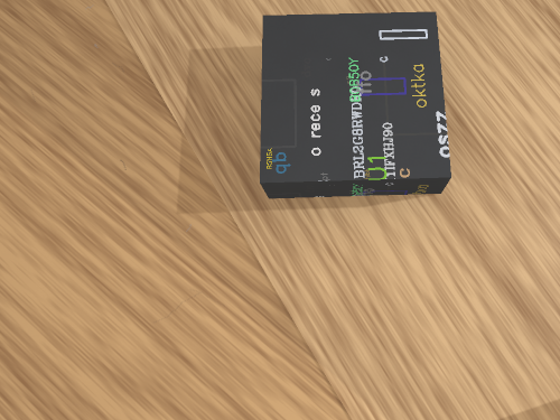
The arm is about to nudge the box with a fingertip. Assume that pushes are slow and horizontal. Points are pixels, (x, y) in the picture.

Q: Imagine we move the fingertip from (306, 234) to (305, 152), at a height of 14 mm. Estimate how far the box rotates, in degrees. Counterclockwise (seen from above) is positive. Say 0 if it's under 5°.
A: -9
